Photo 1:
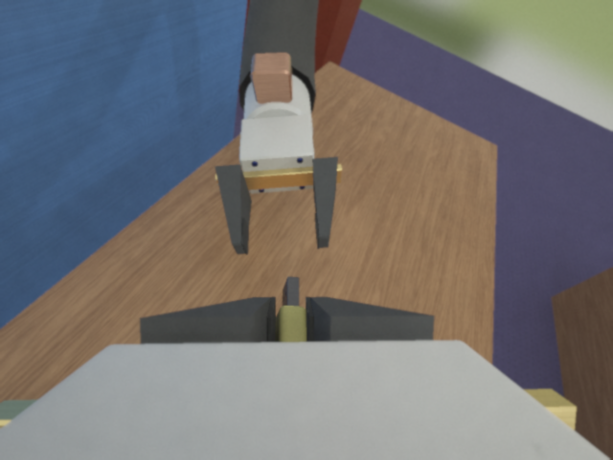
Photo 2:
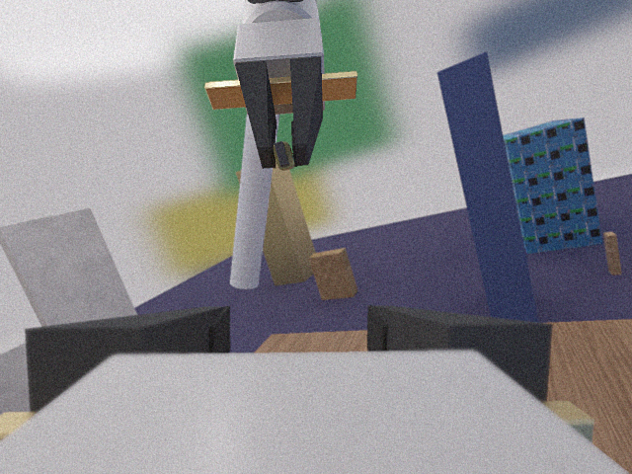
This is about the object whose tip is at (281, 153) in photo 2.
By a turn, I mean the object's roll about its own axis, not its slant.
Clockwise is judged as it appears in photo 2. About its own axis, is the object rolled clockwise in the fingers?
no

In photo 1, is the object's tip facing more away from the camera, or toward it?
away
